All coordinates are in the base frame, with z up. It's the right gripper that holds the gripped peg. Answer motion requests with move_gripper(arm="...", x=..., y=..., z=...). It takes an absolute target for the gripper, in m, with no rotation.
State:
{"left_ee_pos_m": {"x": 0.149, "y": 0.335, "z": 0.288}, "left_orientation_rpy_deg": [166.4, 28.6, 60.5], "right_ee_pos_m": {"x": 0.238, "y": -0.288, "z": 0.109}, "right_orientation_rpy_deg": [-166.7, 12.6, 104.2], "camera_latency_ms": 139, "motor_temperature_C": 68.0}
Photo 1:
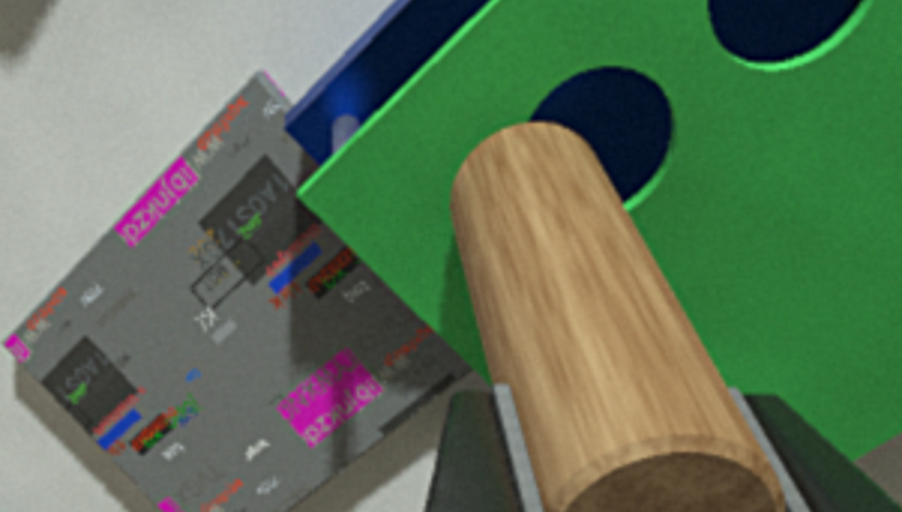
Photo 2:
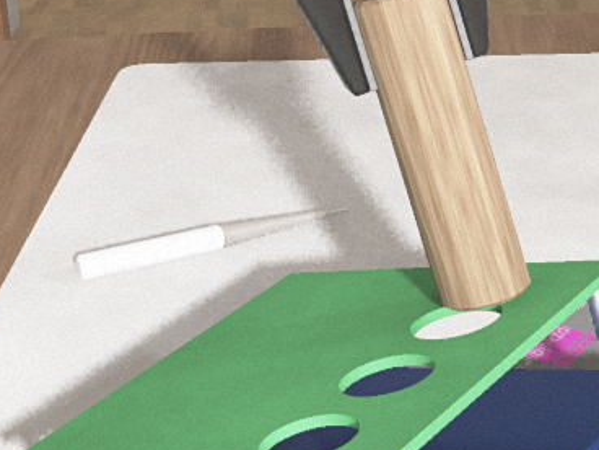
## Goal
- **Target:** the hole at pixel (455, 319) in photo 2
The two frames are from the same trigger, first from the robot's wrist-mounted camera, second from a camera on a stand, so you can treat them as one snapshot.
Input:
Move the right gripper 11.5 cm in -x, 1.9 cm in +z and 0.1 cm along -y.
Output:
move_gripper(arm="right", x=0.123, y=-0.289, z=0.128)
